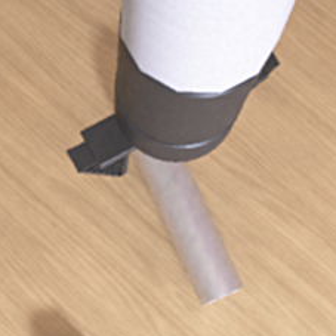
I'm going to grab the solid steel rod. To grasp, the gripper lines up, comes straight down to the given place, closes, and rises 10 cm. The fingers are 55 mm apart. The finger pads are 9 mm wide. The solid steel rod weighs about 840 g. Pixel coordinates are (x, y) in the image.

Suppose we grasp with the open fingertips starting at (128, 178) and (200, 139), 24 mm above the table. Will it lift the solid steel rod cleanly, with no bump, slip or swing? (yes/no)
no
